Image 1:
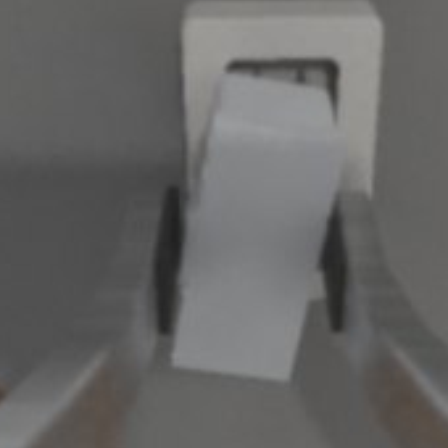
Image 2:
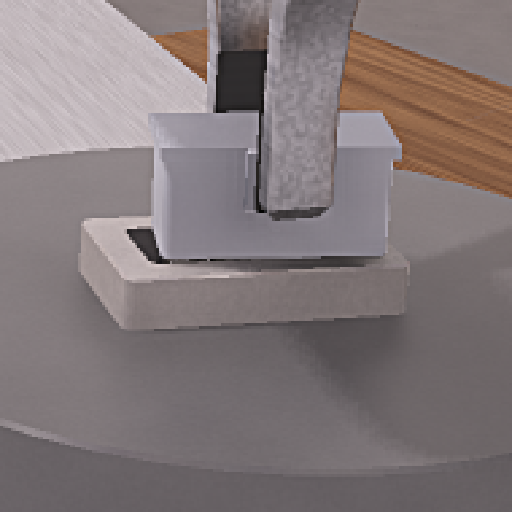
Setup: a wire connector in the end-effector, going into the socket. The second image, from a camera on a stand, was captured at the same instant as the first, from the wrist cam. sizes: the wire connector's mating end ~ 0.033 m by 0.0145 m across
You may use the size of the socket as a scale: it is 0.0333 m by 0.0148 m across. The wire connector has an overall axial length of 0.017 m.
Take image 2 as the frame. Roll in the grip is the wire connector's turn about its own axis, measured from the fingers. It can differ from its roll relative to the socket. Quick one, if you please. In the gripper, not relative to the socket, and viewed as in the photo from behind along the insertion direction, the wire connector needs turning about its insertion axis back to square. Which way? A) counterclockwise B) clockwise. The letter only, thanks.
A

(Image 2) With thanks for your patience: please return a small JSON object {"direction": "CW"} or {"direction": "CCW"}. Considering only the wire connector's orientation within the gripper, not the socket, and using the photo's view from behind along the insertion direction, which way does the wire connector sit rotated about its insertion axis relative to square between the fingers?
{"direction": "CW"}

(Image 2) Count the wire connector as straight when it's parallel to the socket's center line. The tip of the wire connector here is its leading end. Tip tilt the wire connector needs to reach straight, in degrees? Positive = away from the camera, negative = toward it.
-2°

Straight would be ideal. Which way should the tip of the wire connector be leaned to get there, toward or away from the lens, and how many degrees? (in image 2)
Toward the lens, 2°

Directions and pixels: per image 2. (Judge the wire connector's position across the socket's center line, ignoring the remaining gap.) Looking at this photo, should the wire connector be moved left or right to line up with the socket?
It should be moved left.

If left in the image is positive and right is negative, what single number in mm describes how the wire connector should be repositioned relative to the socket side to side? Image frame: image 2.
+3.4 mm

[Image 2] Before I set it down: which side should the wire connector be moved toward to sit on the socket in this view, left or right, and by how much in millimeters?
Left, 3.4 millimeters

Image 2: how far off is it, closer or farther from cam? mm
closer, 2.8 mm

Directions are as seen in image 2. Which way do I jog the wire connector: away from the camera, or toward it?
away

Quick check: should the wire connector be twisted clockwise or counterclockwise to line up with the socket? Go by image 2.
counterclockwise
